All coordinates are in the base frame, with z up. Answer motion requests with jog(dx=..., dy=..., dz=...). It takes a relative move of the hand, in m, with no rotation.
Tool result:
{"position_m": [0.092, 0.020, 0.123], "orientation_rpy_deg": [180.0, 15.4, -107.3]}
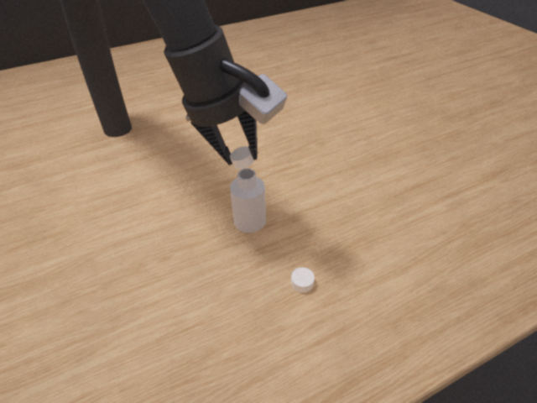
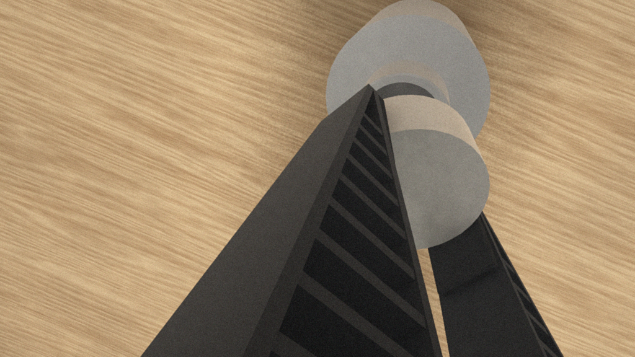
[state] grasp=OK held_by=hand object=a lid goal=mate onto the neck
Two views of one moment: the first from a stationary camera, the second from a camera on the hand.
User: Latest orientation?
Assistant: [180.0, 15.4, -107.3]
